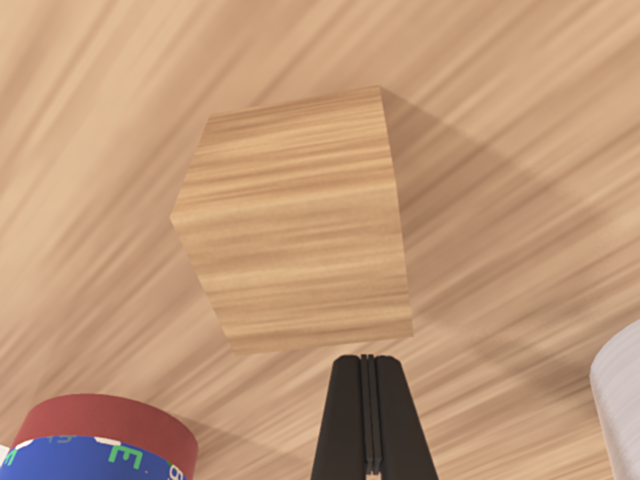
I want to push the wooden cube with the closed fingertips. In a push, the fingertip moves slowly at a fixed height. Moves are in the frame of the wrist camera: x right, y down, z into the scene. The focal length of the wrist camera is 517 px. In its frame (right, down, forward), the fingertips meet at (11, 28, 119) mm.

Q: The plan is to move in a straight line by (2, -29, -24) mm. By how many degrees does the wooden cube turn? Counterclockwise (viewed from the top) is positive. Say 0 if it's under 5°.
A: 31
